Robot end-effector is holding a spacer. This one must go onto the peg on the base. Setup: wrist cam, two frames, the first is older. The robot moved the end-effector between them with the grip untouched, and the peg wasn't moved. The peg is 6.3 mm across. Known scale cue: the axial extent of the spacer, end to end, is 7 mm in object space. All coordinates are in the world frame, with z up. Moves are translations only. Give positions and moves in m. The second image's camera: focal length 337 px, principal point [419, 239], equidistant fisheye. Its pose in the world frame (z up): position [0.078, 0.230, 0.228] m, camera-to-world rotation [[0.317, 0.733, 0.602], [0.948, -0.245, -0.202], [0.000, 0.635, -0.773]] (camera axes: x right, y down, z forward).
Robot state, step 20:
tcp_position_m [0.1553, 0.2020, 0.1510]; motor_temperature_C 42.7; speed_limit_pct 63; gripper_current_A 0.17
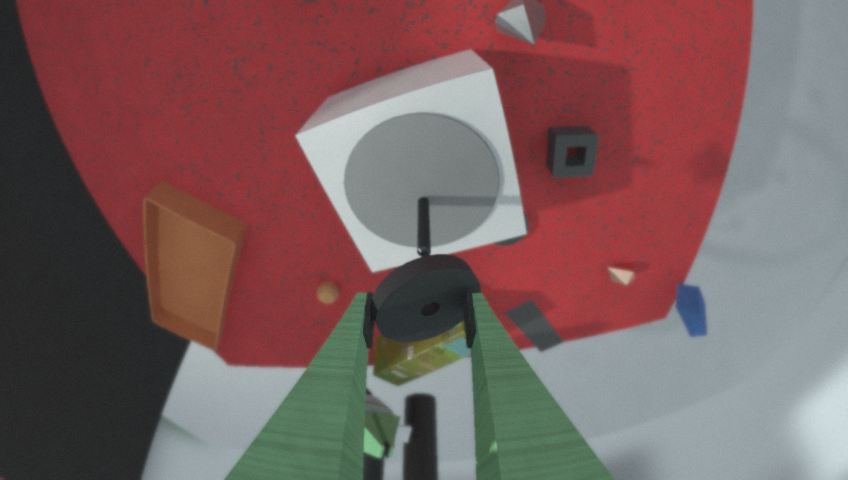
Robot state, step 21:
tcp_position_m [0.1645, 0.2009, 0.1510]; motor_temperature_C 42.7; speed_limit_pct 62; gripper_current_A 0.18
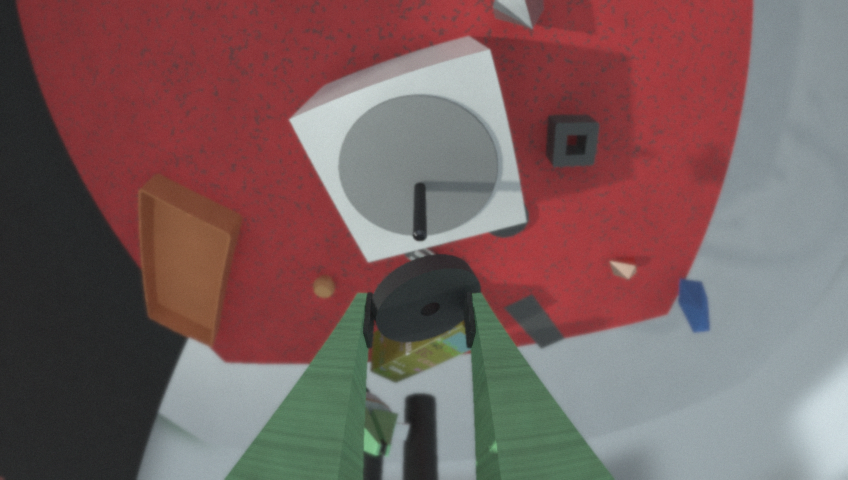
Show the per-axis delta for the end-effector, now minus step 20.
[0.0092, -0.0011, 0.0000]
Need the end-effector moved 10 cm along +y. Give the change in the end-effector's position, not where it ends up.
[0.0000, 0.1000, 0.0000]
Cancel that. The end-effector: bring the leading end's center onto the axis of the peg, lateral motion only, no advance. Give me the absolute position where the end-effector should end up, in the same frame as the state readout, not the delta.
[0.1644, 0.1996, 0.1510]
